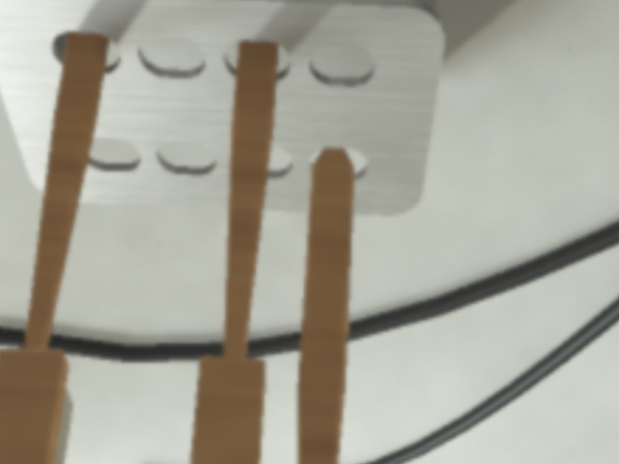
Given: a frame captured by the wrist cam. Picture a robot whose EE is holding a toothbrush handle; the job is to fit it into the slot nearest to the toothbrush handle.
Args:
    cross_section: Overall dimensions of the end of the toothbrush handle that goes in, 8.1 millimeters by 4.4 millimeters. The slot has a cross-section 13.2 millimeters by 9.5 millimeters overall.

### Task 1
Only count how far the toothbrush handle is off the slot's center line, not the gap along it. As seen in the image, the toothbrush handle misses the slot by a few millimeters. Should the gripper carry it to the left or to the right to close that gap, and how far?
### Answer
To the right, 1 mm
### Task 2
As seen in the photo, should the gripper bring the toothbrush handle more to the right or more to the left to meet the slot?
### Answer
It should bring it more to the right.
